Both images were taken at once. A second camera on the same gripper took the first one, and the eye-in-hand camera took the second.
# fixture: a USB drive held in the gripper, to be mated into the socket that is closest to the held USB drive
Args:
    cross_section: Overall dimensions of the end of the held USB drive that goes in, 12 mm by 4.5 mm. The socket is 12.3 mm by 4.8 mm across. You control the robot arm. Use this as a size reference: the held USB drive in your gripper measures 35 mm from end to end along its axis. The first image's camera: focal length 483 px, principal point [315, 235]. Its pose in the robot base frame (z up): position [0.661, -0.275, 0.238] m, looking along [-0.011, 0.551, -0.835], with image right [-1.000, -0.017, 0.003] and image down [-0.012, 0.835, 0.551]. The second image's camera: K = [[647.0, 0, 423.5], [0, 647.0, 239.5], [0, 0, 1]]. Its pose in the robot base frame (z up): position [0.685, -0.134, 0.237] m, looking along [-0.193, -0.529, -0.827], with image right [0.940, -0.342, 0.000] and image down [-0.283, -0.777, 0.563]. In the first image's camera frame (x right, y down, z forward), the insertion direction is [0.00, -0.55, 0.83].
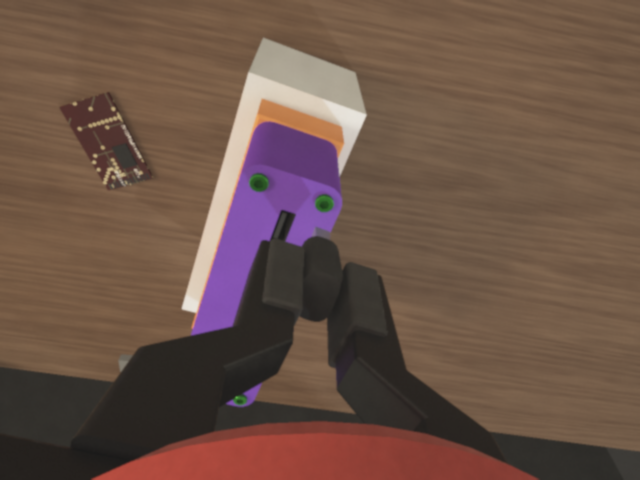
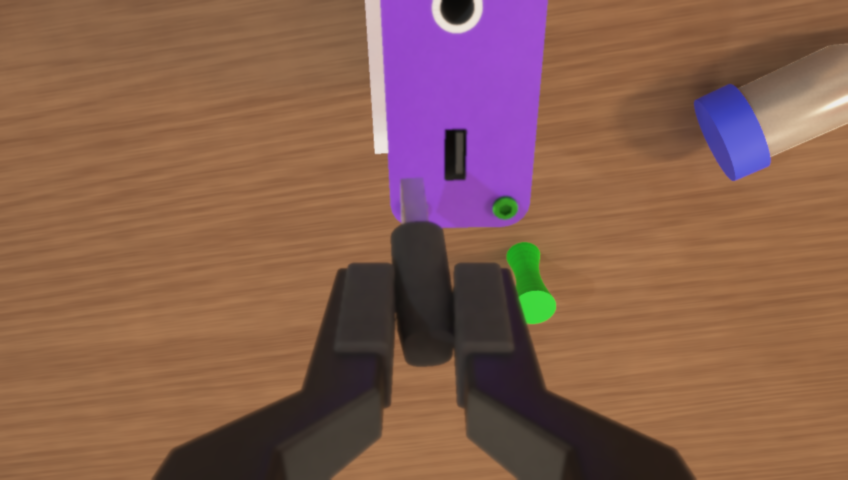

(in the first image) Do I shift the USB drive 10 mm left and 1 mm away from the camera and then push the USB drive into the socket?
Not yet. Tilt the USB drive's tail end 16.9° away from the camera, pivoting on its tip. Then make that move, and guide it straight in.
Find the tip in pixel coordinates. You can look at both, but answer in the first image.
[315, 247]
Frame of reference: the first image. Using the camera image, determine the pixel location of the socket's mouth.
[282, 227]
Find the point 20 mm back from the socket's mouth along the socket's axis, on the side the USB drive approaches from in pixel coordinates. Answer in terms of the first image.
[278, 267]
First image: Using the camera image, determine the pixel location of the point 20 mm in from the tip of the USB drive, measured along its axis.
[316, 272]
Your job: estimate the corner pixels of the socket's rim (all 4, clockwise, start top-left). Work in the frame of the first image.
[281, 209], [296, 213], [283, 245], [269, 241]
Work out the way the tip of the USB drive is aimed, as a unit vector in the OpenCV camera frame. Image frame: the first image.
[-0.01, -0.29, 0.96]
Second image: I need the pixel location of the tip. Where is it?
[411, 198]
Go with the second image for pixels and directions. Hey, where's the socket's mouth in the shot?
[455, 155]
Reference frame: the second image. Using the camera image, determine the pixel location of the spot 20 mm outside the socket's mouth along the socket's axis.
[459, 203]
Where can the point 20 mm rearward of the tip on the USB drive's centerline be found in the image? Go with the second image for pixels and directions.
[420, 277]
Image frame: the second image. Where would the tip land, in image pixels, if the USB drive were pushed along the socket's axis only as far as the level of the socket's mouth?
[412, 171]
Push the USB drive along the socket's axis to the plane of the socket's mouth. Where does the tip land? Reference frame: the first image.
[315, 226]
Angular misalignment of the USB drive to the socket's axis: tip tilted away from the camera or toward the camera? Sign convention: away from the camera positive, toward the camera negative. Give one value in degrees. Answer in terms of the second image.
-16.1
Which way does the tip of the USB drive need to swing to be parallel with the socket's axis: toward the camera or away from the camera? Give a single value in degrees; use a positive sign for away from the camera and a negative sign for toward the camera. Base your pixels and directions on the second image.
16.1
